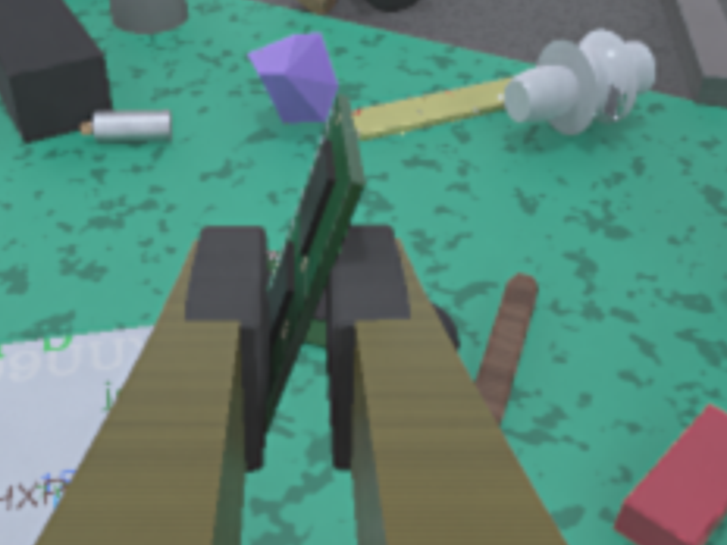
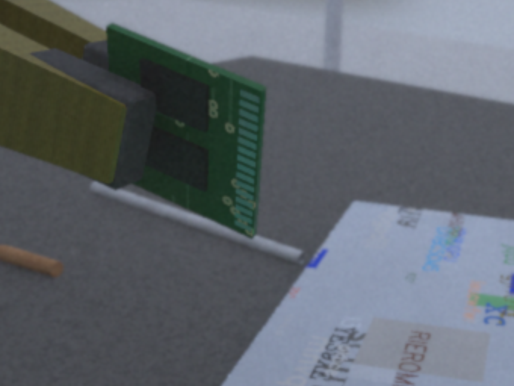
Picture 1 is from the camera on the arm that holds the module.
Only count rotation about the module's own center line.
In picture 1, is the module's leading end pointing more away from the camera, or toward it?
Away

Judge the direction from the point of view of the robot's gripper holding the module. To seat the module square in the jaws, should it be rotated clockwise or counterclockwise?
Counterclockwise

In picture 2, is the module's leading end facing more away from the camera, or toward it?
Toward

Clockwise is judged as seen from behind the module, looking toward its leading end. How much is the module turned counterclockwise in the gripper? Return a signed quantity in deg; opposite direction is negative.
-19
